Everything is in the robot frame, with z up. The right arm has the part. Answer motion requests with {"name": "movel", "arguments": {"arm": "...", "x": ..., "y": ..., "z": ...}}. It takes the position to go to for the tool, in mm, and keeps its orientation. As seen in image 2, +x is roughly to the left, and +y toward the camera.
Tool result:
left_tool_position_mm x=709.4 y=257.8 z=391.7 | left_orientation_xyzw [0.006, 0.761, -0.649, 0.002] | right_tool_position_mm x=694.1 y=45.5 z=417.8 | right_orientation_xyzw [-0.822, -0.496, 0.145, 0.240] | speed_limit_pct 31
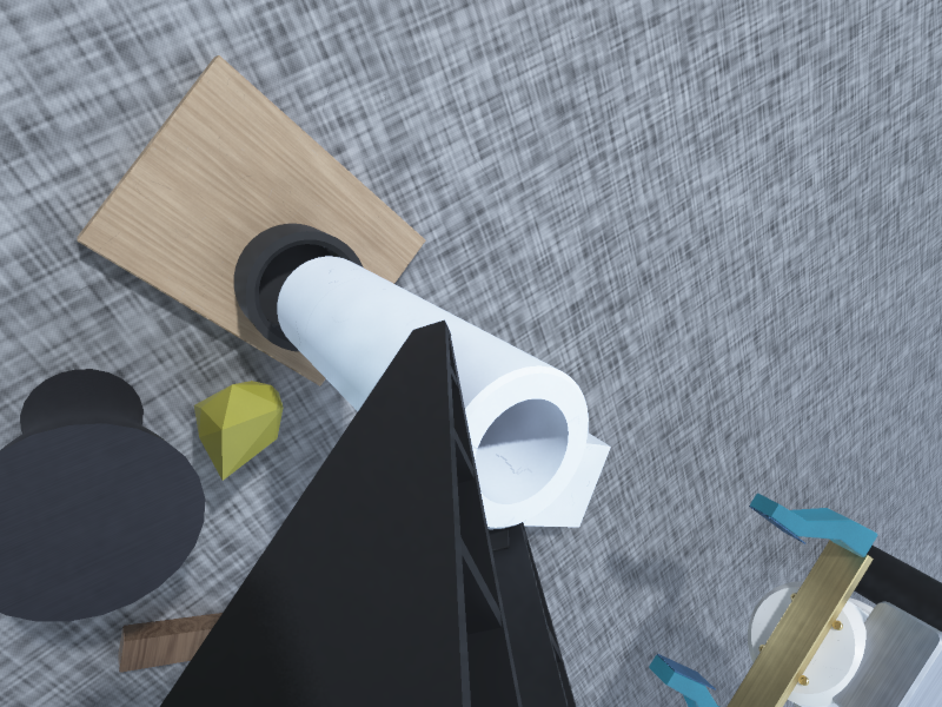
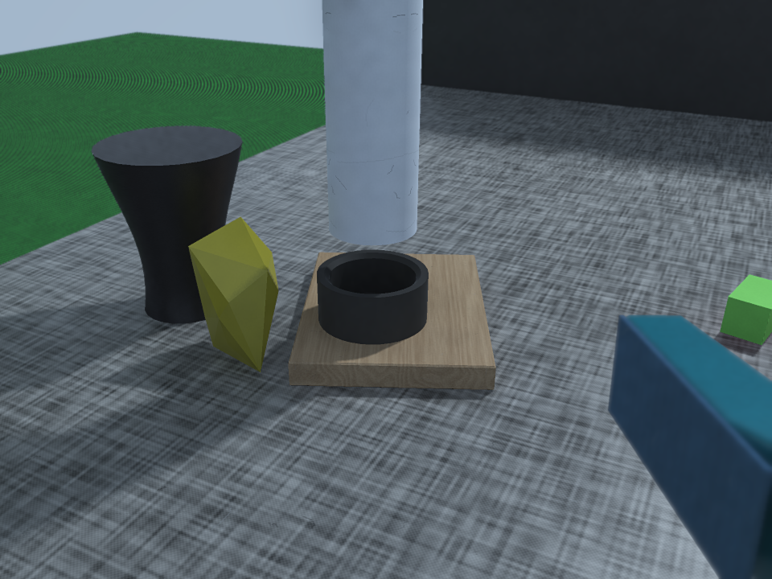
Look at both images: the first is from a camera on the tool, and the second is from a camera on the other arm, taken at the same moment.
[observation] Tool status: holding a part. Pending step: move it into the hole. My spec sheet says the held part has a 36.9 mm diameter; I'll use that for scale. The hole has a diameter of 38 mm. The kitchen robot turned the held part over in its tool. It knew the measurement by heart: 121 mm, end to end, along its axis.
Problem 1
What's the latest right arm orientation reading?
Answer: [-0.822, -0.496, 0.145, 0.240]
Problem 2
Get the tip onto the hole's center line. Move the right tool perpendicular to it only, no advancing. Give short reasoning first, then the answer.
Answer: Now at x=694.1 y=45.5 z=417.8
Move by x=0.1 y=-0.5 z=0.0
x: 694.1 + 0.1 = 694.2
y: 45.5 - 0.5 = 45.0
z: 417.8 + 0.0 = 417.8
Final answer: {"name": "movel", "arguments": {"arm": "right", "x": 694.2, "y": 45.0, "z": 417.8}}
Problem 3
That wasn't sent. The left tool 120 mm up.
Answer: {"name": "movel", "arguments": {"arm": "left", "x": 709.4, "y": 257.8, "z": 511.7}}
